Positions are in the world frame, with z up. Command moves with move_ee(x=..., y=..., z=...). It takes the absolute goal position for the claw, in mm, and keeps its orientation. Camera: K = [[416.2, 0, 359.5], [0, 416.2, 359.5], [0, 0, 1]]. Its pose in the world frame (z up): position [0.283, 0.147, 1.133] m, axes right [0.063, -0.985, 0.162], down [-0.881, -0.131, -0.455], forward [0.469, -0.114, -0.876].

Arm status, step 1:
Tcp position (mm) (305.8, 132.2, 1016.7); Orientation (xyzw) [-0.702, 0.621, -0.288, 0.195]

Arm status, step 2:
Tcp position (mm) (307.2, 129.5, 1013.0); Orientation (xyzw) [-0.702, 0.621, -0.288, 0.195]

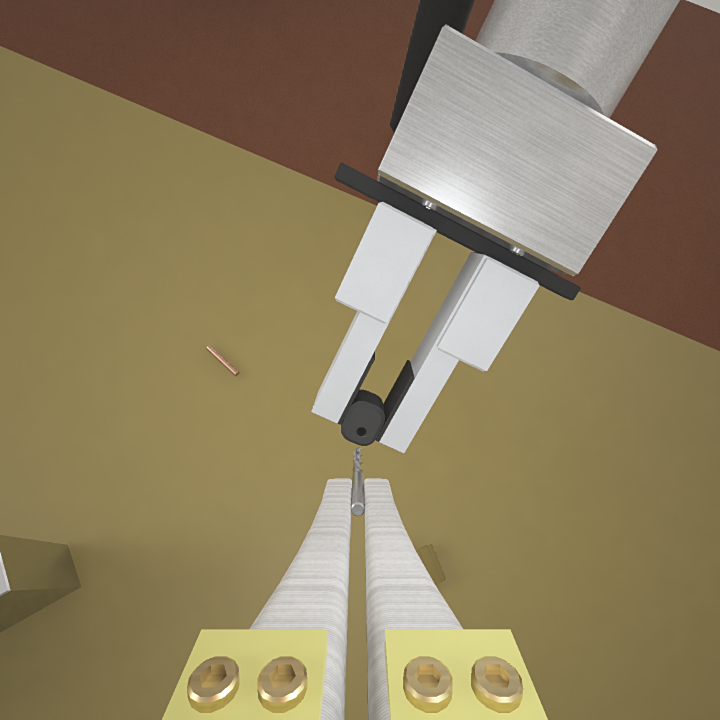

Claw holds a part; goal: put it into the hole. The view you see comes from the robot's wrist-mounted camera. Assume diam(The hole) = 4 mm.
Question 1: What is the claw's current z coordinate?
1013.0

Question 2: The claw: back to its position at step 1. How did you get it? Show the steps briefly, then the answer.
Now at (307.2, 129.5, 1013.0)
Move by (-1.4, 2.7, 3.7)
x: 307.2 - 1.4 = 305.8
y: 129.5 + 2.7 = 132.2
z: 1013.0 + 3.7 = 1016.7
So: move_ee(x=305.8, y=132.2, z=1016.7)
